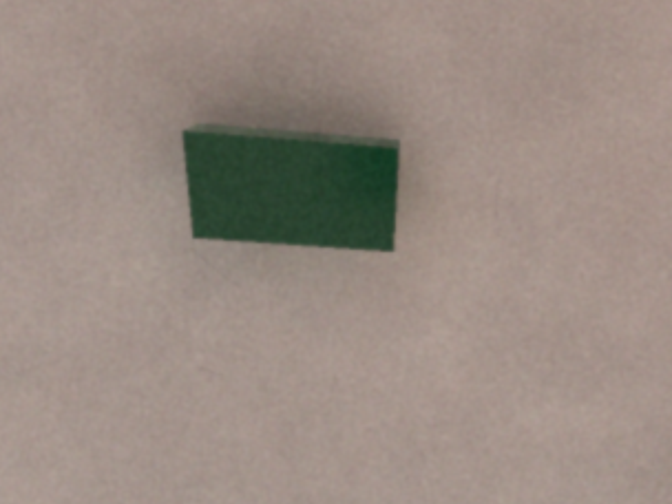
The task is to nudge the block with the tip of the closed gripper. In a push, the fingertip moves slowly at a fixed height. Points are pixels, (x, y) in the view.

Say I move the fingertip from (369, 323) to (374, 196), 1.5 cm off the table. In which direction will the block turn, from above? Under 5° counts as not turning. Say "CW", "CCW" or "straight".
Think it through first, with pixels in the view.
In the view, it goes mostly up.
The center of mass is at (297, 188).
The push's line passes right of the center of mass.
Pushing up, right of the center of mass, turns it counterclockwise.
Answer: CCW
